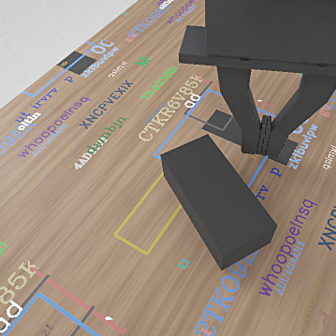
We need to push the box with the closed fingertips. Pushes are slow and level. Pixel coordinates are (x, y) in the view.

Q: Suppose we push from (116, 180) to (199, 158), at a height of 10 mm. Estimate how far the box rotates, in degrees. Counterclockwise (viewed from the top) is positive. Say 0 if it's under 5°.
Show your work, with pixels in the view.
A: In the view, it goes mostly right.
The center of mass is at (214, 198).
The push's line passes above the center of mass.
Pushing right, above the center of mass, turns it clockwise.
Answer: -42
